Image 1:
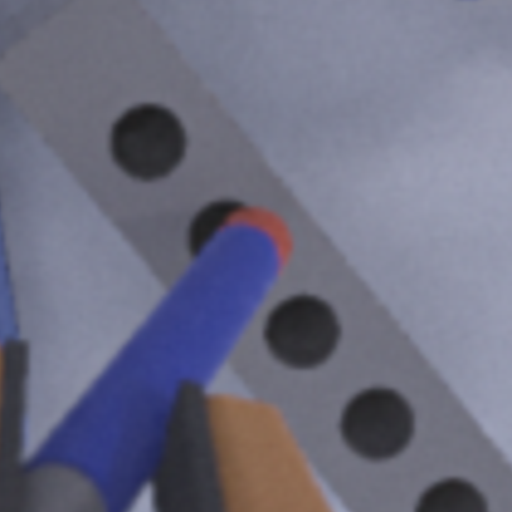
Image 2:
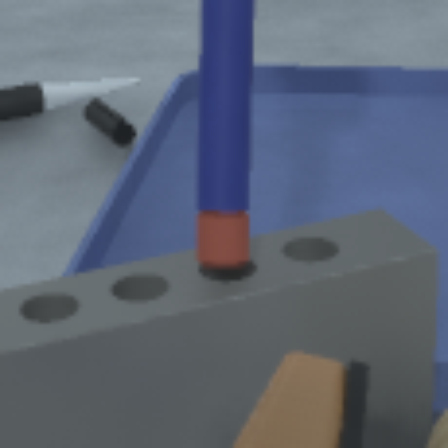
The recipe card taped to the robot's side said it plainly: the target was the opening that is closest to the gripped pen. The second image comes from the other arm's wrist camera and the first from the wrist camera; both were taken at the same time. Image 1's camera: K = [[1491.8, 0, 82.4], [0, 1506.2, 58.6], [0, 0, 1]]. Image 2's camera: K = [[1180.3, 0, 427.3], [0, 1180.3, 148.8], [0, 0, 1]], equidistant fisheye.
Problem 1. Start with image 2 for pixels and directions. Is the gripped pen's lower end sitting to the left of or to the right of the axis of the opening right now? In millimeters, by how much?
Left, 1 mm
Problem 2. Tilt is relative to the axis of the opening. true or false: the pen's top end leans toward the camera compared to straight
false
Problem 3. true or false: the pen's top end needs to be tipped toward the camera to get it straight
true
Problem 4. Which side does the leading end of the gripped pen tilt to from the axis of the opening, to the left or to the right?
Left
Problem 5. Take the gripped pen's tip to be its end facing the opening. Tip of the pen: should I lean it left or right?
Right.
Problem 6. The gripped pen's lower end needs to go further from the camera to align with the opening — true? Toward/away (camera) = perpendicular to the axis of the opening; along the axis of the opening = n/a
Yes
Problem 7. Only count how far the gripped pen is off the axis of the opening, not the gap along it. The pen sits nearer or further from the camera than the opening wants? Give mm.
Nearer, 4 mm.
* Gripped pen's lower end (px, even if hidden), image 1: [258, 240]
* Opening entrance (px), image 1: [225, 238]
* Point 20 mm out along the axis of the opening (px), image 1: [249, 277]
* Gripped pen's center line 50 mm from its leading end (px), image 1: [157, 378]
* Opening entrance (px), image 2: [227, 268]
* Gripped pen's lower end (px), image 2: [222, 265]
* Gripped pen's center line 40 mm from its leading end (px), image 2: [227, 27]
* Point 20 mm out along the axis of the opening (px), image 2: [223, 160]
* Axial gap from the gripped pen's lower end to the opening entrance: 2 mm
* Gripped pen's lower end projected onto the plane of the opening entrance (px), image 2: [222, 278]
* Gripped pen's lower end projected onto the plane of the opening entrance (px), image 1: [254, 235]
